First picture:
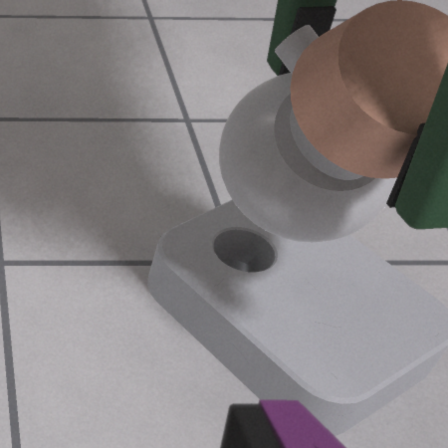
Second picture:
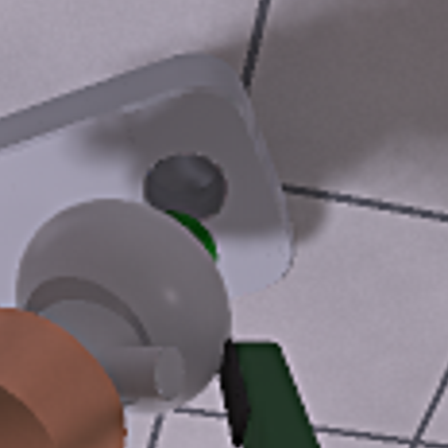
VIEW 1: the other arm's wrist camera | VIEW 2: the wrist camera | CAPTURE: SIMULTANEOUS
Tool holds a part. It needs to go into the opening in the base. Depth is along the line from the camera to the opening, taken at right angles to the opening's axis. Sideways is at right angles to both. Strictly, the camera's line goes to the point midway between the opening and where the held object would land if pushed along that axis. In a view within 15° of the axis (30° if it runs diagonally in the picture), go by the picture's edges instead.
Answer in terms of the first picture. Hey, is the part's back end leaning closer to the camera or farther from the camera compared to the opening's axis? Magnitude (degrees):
25 degrees closer
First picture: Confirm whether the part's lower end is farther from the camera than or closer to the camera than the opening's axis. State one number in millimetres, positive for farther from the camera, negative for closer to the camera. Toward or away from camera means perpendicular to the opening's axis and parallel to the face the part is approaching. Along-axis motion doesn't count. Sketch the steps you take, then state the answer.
The first picture: tip at (266, 193), opening at (244, 249)
The second picture: tip at (181, 246), opening at (185, 190)
Let g be the gap along the axis, d the offset away from the first picture's camera, and s the offset to the right in the first picture
s ≈ -0.1 mm
In the first picture it looks 12.1 mm out along the axis: 0.76 g + 0.65 d = 12.1
In the second picture it looks -1.1 mm across the axis (right is positive): 0.74 d - 0.67 s = -1.1
Solving: g = 17.3 mm, d = -1.6 mm
Answer: -1.6
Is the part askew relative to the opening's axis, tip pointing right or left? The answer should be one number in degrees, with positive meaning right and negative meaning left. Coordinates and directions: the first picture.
-14
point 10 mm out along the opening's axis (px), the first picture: (257, 215)
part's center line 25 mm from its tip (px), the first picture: (323, 142)
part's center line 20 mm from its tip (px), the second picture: (117, 313)
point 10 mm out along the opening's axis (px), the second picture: (187, 224)
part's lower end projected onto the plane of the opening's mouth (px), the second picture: (178, 185)
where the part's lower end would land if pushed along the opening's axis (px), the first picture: (242, 253)
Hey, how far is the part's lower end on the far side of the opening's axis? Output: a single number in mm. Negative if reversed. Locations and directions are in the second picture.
-1.0
